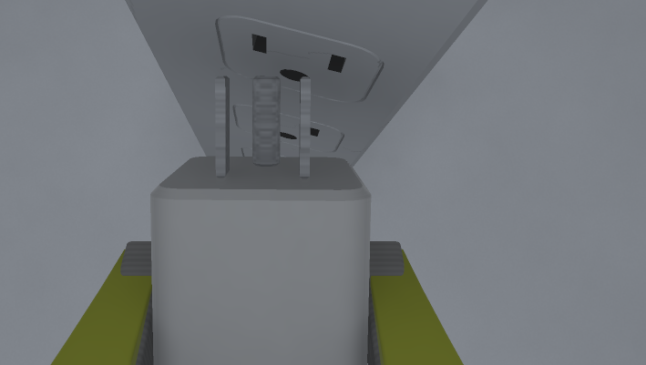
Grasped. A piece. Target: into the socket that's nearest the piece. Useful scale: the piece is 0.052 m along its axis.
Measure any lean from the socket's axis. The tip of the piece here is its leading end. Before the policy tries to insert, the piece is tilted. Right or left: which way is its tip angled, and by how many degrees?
Left, 15 degrees

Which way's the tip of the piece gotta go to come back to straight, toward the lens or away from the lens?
Away

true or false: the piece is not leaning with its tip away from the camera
true

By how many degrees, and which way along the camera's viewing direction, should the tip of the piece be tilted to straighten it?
18° away from the camera

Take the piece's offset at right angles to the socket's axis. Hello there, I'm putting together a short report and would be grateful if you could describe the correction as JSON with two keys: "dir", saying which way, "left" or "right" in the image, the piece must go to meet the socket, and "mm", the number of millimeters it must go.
{"dir": "right", "mm": 4}

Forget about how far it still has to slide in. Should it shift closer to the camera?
No

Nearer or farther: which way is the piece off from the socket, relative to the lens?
Nearer
